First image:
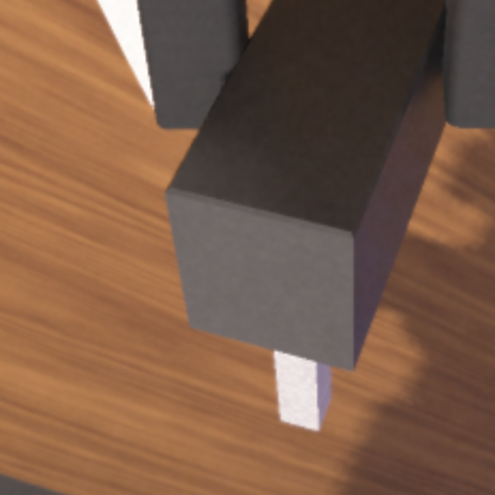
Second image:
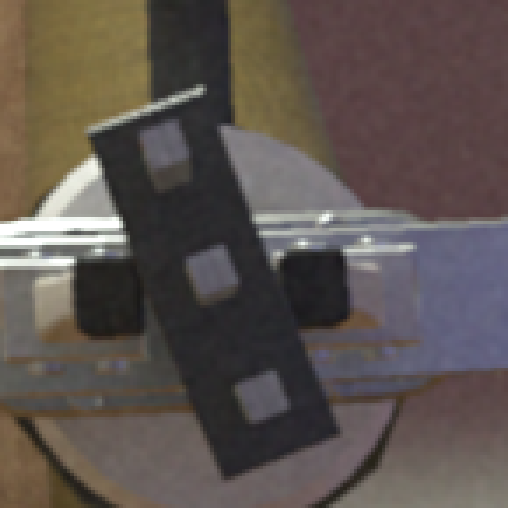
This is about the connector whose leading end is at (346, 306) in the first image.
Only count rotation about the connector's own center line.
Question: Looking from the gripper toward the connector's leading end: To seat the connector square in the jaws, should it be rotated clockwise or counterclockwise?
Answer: Counterclockwise
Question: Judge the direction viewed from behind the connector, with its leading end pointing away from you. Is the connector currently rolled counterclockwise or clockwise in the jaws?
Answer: Clockwise
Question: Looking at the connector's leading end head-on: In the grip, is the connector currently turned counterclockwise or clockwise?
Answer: Counterclockwise
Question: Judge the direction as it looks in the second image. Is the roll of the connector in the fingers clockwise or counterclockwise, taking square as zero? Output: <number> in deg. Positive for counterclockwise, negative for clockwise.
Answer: 17.9
